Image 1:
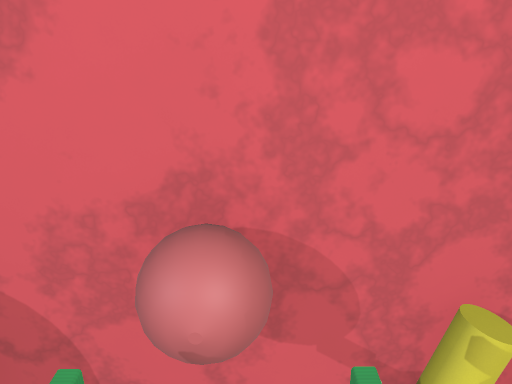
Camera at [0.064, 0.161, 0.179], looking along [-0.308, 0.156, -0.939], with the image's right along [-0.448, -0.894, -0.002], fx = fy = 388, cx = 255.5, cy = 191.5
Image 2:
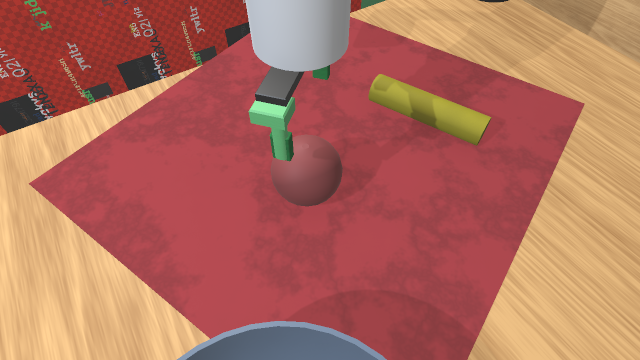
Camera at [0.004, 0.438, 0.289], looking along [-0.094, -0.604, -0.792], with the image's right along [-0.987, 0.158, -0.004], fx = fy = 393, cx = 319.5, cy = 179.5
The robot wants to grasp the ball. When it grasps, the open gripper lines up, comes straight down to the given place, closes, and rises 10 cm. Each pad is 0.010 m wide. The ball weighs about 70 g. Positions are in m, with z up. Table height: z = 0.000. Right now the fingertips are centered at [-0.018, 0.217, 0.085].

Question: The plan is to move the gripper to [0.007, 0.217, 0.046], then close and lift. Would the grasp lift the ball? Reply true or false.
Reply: false

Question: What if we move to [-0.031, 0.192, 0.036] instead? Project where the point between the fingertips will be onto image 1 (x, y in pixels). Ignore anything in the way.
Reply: [293, 293]

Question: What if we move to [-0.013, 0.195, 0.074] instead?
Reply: [269, 323]

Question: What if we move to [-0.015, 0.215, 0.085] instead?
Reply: [217, 375]
